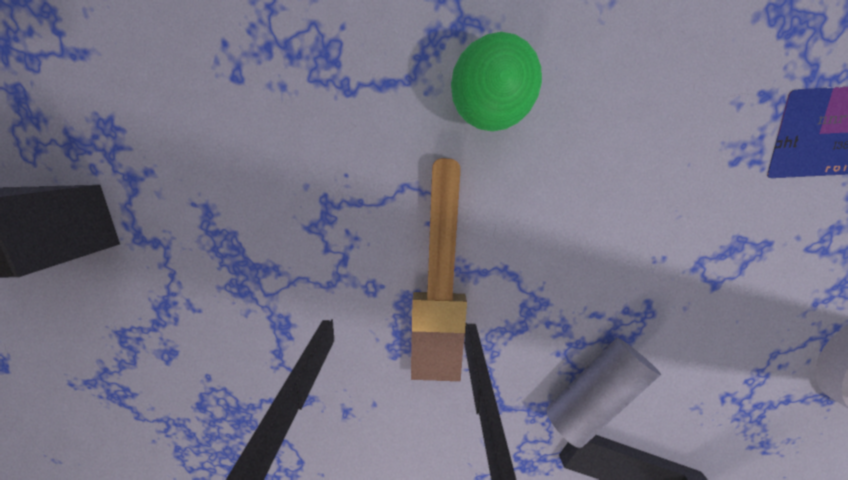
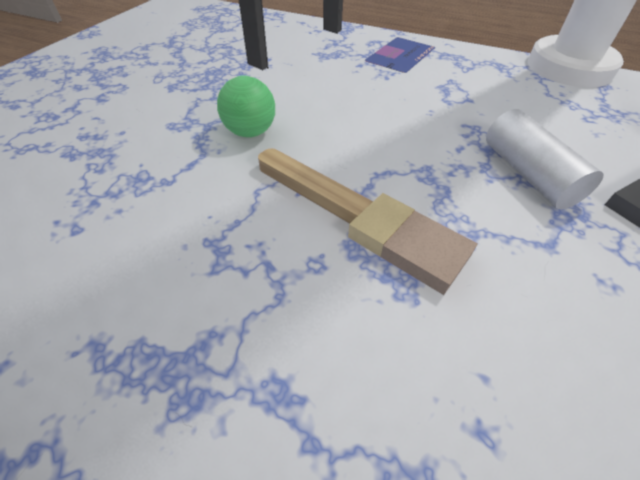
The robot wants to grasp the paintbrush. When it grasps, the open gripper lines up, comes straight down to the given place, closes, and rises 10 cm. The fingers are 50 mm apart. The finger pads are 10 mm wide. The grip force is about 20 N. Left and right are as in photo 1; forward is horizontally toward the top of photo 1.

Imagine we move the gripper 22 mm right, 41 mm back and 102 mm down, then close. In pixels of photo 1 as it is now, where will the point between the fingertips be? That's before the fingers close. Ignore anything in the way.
(443, 299)

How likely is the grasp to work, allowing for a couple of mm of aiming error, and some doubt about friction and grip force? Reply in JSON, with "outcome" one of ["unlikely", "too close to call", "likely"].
{"outcome": "likely"}
